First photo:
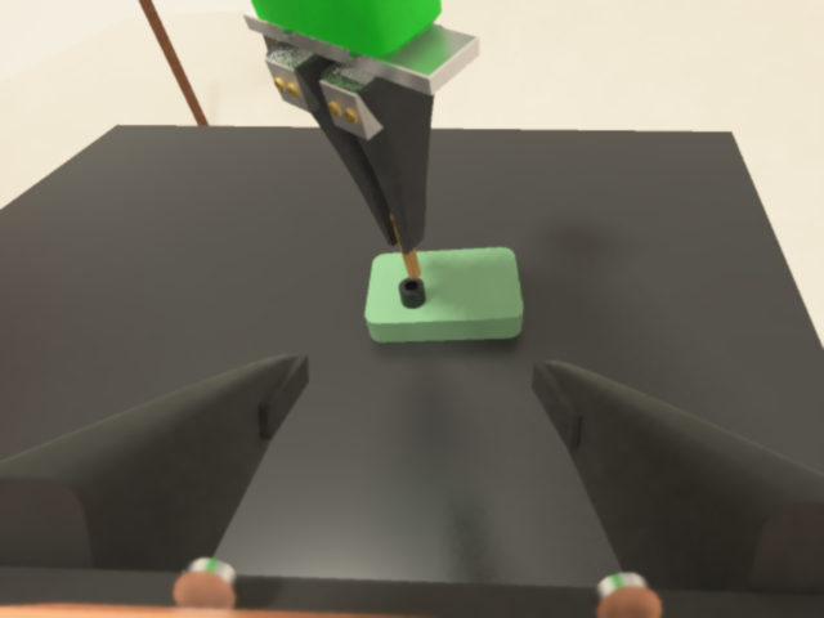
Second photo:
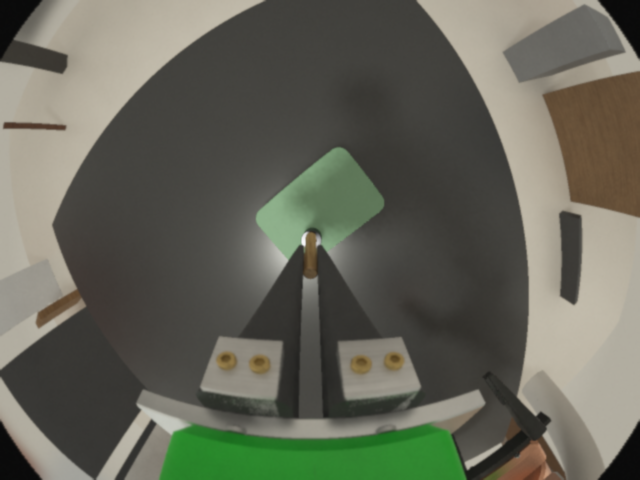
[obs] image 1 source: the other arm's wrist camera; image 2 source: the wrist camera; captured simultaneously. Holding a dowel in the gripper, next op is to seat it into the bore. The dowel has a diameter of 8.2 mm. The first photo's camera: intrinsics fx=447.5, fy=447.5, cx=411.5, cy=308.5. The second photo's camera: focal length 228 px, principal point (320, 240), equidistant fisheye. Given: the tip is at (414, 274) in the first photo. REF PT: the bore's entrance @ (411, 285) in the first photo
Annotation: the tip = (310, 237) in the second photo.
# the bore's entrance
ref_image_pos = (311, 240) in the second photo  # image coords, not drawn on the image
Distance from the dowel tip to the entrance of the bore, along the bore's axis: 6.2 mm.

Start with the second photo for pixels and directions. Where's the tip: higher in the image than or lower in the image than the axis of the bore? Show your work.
Tip at (310, 237), bore at (311, 240)
Gap along the axis ≈ 6.2 mm
Pushed straight in, it lands at (311, 235)
Its miss has a component of 5.3 px toward the top of the picture
Scale that way ≈ 1.25 px/mm
Offset = 5.3 / 1.25 = 4.2 mm
=> higher

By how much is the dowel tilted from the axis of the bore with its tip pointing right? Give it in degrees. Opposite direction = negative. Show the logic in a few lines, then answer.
Tip at (310, 237)
50 mm back along its center line: (310, 272)
If it were straight, that would be at (303, 258)
The difference has a component of 6.1 px right
At about 1.83 px/mm, that's 6.1 / 1.83 = 3.3 mm
Its back end leans asin(3.3 / 50) = 4° that way, so its tip points left
=> -4

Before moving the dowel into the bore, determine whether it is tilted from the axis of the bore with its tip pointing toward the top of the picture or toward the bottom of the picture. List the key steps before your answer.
Tip at (310, 237)
50 mm back along its center line: (310, 272)
If it were straight, that would be at (303, 258)
The difference has a component of 14.1 px toward the bottom of the picture
At about 1.71 px/mm, that's 14.1 / 1.71 = 8.2 mm
Its back end leans asin(8.2 / 50) = 9° that way, so its tip points toward the top of the picture
=> up

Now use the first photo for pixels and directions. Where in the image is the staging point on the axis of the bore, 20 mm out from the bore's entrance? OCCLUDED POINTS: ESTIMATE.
(407, 260)

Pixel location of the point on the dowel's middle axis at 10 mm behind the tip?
(411, 263)

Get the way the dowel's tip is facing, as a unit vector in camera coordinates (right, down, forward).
[0.17, 0.53, 0.83]

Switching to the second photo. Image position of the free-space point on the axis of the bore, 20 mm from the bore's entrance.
(309, 247)

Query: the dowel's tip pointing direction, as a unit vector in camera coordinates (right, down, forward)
[-0.03, -0.40, 0.92]

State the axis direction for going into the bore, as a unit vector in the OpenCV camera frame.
[0.03, -0.25, 0.97]

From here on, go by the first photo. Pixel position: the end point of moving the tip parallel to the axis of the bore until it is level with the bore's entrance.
(415, 281)

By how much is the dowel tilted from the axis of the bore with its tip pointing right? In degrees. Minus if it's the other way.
4
